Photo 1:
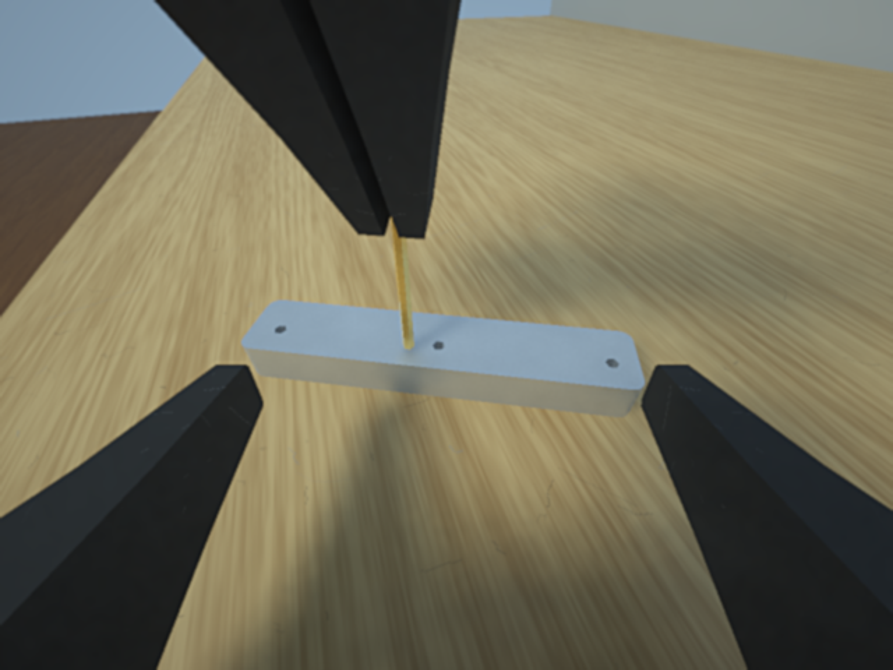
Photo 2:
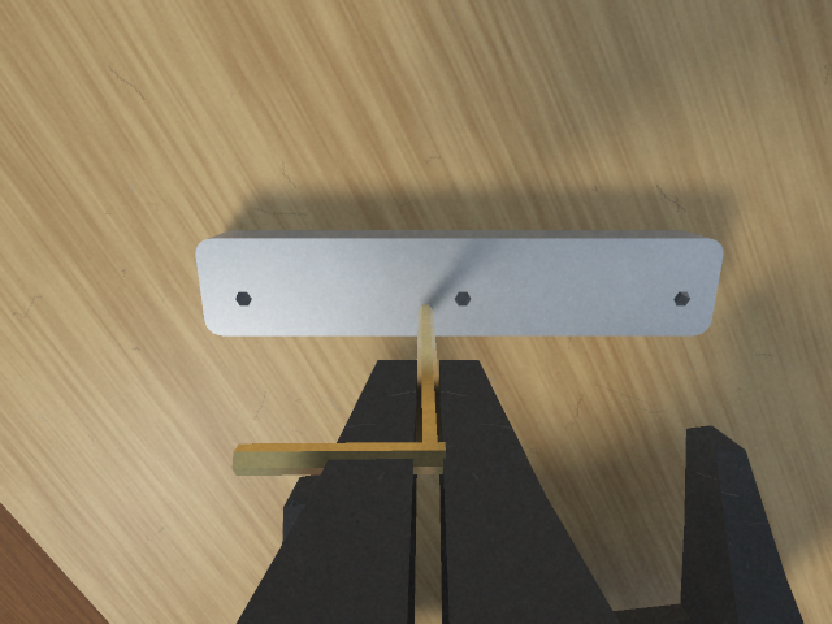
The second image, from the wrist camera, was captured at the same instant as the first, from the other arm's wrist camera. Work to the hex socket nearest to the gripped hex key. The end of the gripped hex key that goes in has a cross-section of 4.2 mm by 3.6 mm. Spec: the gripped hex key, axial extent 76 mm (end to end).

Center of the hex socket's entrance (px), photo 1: (438, 345)
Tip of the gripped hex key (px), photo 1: (408, 346)
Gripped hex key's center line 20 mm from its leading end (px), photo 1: (404, 301)
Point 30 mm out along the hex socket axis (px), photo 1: (436, 277)
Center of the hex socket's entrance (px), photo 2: (462, 299)
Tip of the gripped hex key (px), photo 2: (425, 311)
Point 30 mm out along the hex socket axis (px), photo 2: (471, 336)
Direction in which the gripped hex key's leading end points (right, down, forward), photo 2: [-0.01, -0.27, 0.96]
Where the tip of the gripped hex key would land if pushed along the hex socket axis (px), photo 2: (425, 309)
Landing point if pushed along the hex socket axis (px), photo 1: (409, 348)
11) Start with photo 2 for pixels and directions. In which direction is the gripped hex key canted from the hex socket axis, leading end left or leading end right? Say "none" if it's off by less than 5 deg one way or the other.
none
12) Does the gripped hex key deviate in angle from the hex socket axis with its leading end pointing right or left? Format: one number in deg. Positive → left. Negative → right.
+1
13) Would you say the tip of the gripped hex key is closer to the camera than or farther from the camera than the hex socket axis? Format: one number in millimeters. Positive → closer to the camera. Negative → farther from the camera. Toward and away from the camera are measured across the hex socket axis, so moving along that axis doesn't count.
-1.9
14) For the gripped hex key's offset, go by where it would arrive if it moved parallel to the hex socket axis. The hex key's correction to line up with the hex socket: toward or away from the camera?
Toward
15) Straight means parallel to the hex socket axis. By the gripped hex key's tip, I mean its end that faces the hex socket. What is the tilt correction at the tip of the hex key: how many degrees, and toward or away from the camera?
2° toward the camera
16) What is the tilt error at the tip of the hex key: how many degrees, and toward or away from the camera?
2° away from the camera
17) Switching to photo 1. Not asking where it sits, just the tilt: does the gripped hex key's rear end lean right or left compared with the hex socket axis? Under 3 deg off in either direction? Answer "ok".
ok
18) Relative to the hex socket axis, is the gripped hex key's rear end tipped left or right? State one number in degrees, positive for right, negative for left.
+1
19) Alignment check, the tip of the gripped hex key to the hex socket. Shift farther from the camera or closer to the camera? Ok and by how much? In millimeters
0.4 mm farther
